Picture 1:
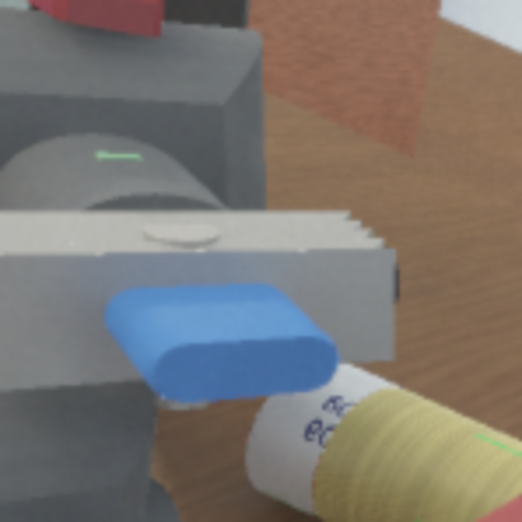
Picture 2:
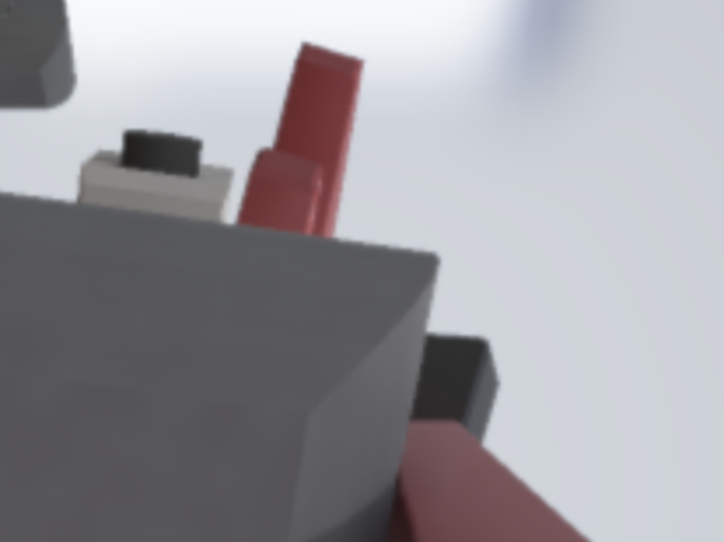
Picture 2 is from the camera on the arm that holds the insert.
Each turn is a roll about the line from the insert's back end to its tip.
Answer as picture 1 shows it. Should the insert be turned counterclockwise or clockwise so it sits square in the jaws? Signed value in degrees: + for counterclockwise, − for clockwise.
-7
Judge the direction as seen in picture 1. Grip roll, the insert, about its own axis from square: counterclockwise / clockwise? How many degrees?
7° counterclockwise
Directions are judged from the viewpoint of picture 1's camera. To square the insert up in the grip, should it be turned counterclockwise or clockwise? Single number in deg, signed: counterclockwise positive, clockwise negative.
-7
